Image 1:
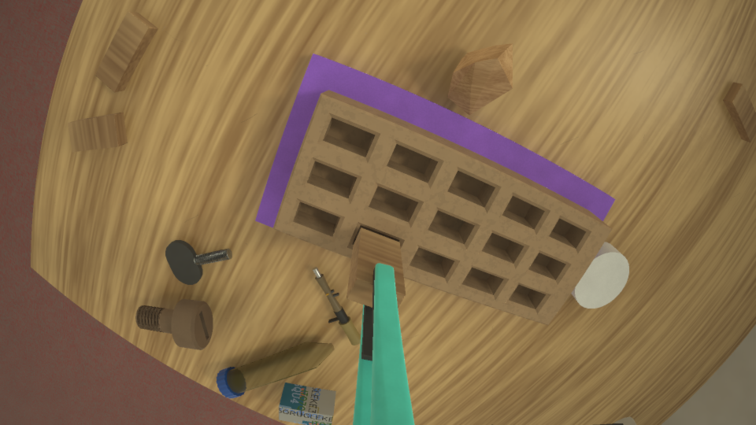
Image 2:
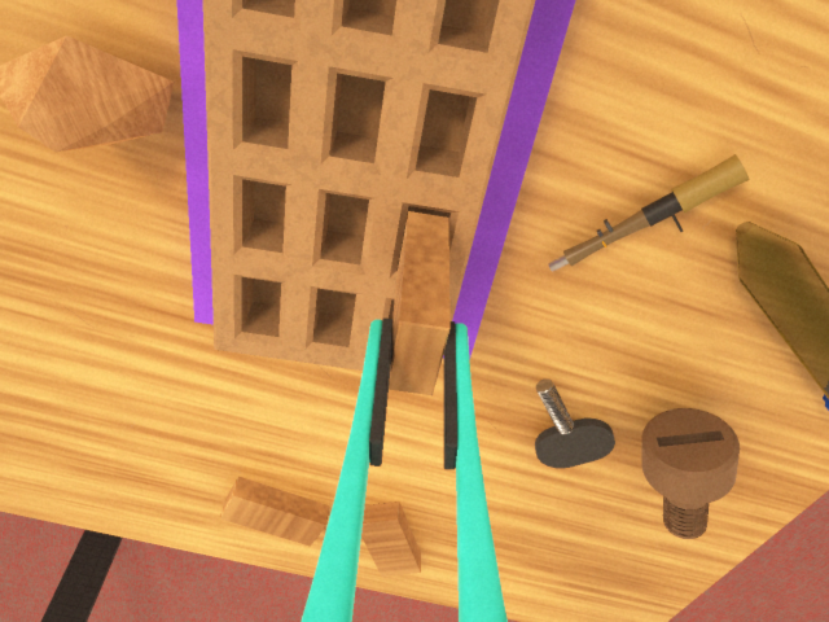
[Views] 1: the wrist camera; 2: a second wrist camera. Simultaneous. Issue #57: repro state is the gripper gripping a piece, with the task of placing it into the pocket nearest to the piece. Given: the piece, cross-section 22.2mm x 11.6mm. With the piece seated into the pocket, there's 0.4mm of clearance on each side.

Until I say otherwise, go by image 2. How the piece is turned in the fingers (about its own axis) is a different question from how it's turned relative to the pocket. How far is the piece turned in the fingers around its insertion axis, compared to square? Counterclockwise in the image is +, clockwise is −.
-8°

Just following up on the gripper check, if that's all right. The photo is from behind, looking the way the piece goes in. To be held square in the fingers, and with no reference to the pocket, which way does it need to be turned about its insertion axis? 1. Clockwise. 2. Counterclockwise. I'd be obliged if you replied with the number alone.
2

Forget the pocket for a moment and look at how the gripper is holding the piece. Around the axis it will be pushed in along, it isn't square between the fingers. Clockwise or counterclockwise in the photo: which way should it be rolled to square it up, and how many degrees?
counterclockwise, 8 degrees
